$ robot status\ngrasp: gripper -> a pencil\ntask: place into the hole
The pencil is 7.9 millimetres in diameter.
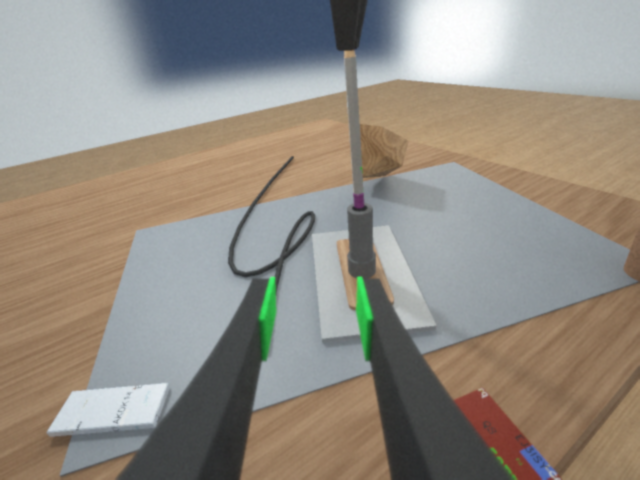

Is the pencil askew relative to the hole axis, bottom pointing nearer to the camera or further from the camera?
nearer

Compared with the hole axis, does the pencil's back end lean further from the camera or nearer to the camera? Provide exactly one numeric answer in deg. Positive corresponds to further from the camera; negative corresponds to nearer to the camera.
2

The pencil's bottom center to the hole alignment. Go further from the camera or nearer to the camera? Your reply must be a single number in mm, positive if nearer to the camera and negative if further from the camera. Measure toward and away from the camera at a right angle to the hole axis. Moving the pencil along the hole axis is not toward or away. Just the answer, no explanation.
1.3

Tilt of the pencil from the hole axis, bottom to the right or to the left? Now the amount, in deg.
right, 1°
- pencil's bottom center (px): [359, 206]
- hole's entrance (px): [359, 207]
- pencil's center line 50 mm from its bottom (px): [355, 139]
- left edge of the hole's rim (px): [351, 208]
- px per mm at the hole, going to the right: 1.4
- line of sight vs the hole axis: 62°
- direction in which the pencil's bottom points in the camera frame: [0.12, 0.87, 0.48]
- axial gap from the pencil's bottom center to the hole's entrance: 0.3 mm
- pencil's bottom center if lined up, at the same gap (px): [359, 207]
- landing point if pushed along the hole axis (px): [359, 207]
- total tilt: 2°
